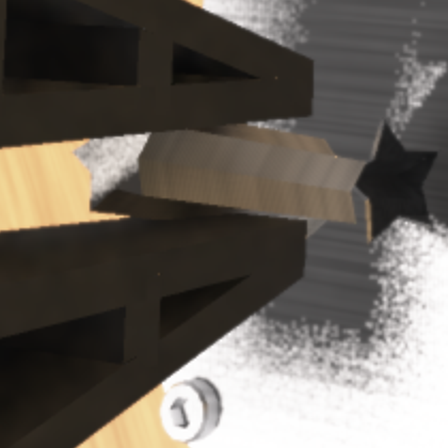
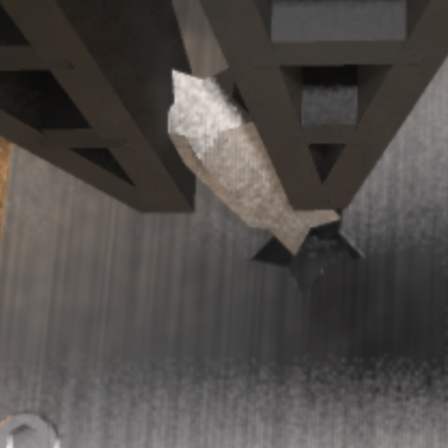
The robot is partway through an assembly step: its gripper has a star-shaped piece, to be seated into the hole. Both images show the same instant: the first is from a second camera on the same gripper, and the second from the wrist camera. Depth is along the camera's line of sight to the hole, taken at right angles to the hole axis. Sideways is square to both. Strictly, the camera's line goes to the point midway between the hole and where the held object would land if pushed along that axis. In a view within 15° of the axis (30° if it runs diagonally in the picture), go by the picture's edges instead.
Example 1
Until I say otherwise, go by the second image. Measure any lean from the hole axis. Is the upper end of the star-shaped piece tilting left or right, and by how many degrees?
Left, 7 degrees
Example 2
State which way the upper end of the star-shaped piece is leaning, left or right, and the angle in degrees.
Left, 7 degrees
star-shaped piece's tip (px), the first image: [328, 189]
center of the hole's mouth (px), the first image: [391, 182]
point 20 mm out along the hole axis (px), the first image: [246, 186]
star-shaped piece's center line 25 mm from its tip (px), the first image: [114, 156]
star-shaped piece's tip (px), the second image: [295, 208]
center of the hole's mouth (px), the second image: [306, 239]
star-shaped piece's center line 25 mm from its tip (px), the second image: [203, 109]
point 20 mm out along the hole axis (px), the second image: [267, 160]
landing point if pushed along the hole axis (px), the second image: [311, 241]
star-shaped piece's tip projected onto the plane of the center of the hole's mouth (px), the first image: [389, 187]
